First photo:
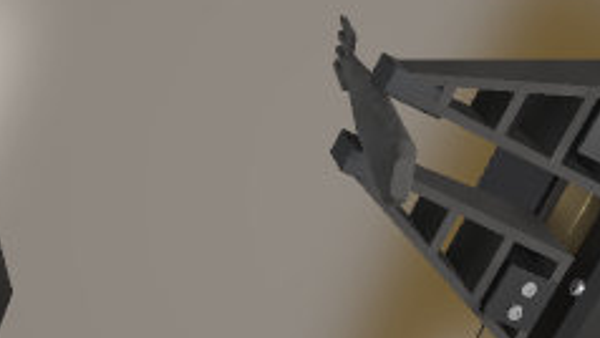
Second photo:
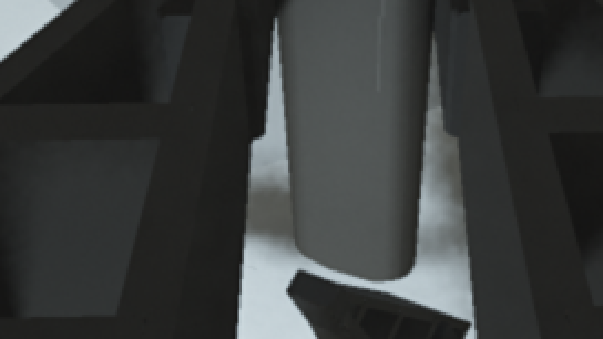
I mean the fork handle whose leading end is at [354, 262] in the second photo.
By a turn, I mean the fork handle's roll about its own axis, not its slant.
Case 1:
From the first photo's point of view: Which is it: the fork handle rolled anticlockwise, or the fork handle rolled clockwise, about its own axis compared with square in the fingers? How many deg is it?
anticlockwise, 18°
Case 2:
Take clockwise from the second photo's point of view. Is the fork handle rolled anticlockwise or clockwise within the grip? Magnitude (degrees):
clockwise, 18°
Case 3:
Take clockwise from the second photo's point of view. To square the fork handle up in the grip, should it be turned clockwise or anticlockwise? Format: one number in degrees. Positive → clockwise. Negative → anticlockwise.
-18
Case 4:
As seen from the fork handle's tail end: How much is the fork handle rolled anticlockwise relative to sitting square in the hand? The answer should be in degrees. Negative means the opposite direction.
-18
